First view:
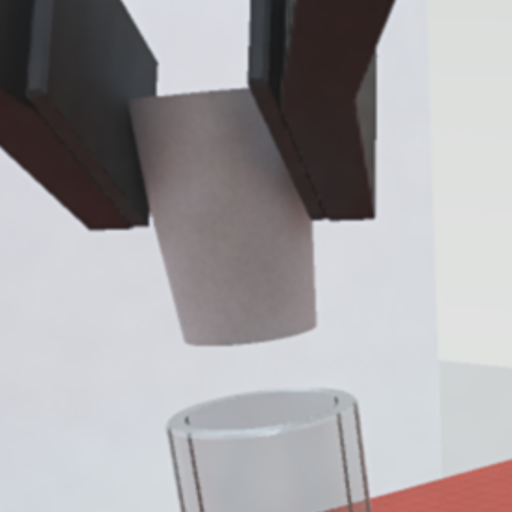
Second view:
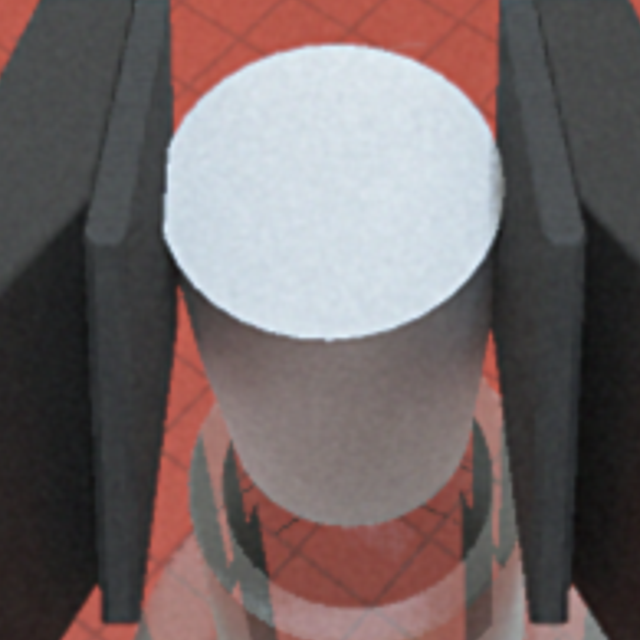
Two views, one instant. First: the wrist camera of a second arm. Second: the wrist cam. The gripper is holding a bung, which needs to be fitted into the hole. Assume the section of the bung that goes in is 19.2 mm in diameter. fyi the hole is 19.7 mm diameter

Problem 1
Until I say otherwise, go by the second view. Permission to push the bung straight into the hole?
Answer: Yes. It's lined up and straight, so guide it straight in.
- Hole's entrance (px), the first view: (262, 409)
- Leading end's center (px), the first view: (250, 332)
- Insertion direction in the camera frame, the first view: [0.09, 0.95, 0.31]
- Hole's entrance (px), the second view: (357, 477)
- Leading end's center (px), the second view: (351, 412)
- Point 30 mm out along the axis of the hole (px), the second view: (337, 262)
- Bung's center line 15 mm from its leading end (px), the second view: (341, 302)
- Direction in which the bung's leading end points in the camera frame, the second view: [0.05, 0.64, 0.77]
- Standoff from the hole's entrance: 10 mm
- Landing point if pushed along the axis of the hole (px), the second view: (357, 476)
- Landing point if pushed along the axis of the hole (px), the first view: (262, 409)
